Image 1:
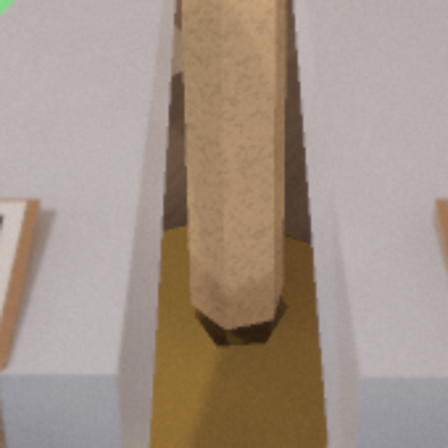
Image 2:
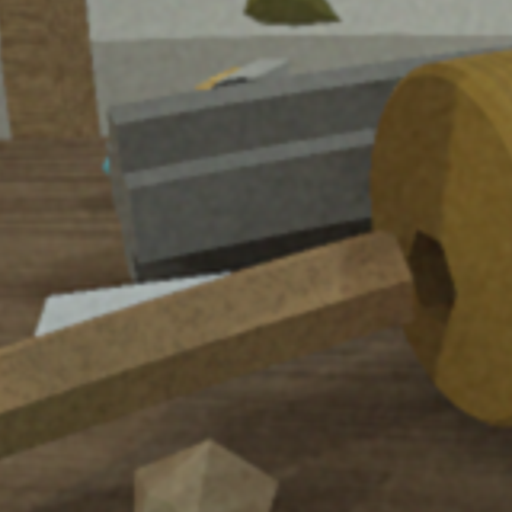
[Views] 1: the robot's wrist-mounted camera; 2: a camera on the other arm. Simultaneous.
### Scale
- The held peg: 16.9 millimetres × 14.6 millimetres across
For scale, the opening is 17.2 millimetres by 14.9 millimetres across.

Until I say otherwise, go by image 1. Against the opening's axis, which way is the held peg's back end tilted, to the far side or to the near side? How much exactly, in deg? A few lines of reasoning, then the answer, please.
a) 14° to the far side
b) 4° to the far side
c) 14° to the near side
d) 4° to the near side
If it were straight, the held peg would be seen about 41° from end-on
It's seen about 45° from end-on
Its back end leans 45 - 41 = 4° to the far side, so its leading end points to the near side
Answer: b
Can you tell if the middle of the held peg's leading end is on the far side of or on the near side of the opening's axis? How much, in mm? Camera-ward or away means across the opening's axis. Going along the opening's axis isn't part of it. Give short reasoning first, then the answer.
Image 1: leading end at (237, 293), opening at (240, 310)
Image 2: leading end at (395, 275), opening at (431, 277)
Let g be the gap along the axis, d the offset away from image 1's camera, and s the offset to the right in image 1
s ≈ -0.1 mm
In image 1 it looks 2.7 mm out along the axis: 0.65 g + 0.76 d = 2.7
In image 2 it looks -2.0 mm across the axis (down is positive): 0.95 d - 0.32 s = -2.0
Solving: g = 6.7 mm, d = -2.1 mm
Answer: 2.1 mm to the near side
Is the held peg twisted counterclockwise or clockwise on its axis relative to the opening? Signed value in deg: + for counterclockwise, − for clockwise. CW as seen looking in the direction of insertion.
+16
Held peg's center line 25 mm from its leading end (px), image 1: (236, 180)
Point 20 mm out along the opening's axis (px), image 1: (228, 229)
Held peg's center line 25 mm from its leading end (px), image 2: (251, 319)
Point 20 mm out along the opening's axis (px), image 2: (323, 307)
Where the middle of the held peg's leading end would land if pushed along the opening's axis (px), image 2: (430, 265)
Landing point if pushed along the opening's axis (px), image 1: (241, 319)
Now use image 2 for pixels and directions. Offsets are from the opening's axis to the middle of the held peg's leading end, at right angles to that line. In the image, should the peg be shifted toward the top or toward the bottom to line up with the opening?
Toward the bottom
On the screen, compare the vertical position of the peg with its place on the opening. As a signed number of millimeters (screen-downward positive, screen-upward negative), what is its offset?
-2.0 mm
